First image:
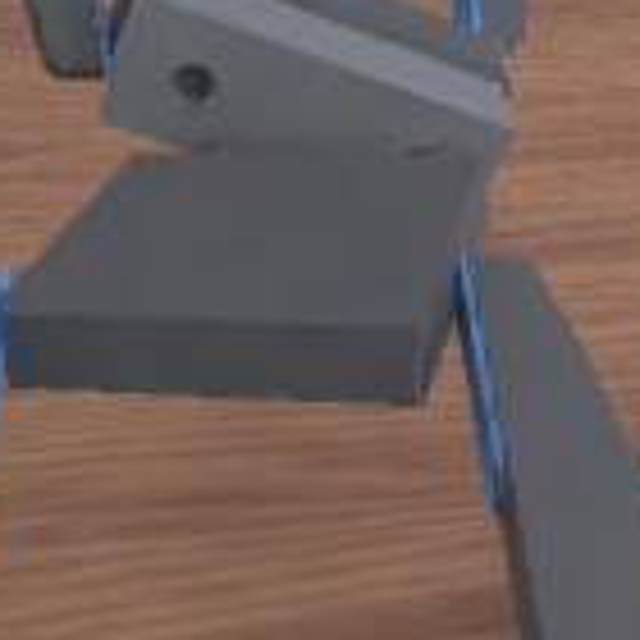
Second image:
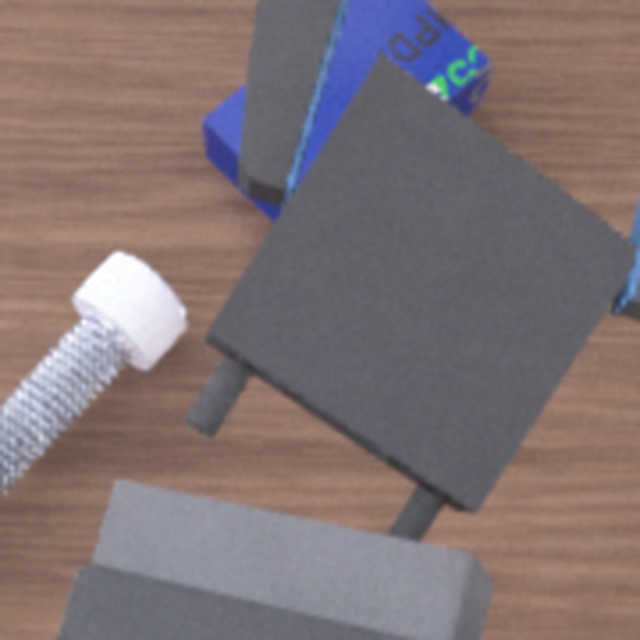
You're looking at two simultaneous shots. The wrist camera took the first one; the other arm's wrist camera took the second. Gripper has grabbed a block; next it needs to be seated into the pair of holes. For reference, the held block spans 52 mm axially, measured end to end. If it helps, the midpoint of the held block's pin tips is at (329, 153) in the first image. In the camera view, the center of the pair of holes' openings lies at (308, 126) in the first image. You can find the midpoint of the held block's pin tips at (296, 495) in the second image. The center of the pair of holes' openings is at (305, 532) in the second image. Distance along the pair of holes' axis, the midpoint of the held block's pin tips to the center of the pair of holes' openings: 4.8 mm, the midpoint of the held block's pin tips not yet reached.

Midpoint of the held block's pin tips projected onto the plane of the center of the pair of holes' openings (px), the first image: (328, 133)

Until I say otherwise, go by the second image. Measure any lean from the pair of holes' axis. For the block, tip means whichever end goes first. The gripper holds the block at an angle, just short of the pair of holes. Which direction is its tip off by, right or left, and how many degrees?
Left, 17 degrees
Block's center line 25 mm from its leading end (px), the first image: (275, 238)
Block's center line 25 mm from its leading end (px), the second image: (396, 337)

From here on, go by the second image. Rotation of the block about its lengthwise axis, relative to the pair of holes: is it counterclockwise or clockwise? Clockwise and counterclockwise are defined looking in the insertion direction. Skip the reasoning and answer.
Counterclockwise

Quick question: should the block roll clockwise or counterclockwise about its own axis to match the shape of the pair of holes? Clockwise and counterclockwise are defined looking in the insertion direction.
Clockwise
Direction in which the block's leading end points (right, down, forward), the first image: [0.27, -0.47, 0.84]

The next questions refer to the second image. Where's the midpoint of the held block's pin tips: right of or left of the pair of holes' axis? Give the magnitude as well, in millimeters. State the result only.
2.5 mm left

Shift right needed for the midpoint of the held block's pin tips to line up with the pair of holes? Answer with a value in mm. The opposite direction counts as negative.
2.5

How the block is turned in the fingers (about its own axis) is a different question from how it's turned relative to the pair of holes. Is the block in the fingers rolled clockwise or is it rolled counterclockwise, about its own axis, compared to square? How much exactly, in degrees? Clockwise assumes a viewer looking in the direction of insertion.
6° counterclockwise

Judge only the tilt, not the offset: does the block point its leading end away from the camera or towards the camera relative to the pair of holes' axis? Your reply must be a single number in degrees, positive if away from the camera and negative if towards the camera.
8
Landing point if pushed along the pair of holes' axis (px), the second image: (286, 528)
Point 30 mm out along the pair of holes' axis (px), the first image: (316, 264)
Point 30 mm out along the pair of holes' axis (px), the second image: (364, 322)

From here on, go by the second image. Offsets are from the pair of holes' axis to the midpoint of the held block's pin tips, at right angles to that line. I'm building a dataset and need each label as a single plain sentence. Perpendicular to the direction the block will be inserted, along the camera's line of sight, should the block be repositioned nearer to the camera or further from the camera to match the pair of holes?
It should be repositioned nearer to the camera.

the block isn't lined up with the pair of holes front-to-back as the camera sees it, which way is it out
back, away from the camera
